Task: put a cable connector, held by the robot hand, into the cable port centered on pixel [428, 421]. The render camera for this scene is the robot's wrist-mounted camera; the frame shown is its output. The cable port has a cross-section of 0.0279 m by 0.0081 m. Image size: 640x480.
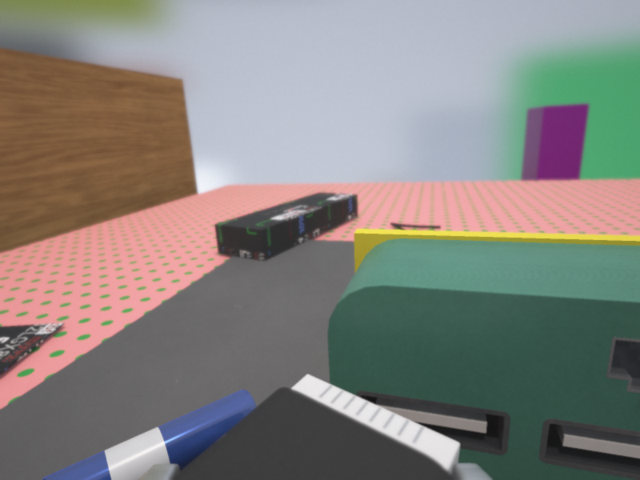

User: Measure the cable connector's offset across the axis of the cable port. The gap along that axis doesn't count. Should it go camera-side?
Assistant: No.
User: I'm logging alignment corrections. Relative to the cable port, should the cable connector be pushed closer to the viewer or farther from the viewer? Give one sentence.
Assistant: It should be pushed farther from the viewer.
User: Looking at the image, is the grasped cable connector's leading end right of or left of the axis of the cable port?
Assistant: left
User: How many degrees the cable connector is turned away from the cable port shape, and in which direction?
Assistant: 3° clockwise
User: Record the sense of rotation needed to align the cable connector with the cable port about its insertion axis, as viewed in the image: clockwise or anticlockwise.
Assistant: anticlockwise
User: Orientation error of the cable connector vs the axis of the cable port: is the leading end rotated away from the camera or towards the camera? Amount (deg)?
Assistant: towards, 3°
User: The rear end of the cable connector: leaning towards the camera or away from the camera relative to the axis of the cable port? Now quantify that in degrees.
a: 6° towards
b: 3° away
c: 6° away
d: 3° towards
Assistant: b
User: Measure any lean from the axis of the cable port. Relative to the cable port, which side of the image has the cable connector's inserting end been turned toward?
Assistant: Right
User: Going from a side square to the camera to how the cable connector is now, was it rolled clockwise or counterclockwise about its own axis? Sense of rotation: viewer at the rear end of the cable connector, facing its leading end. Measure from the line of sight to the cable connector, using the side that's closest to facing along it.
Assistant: counterclockwise
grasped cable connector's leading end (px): (374,422)
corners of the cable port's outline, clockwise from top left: (360,394), (504,416), (501,450), (361,426)
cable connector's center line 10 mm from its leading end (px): (342,465)
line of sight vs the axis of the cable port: 40°
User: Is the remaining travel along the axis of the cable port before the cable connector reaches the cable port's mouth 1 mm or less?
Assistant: no
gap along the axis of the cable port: 15.5 mm
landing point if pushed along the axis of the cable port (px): (386,368)
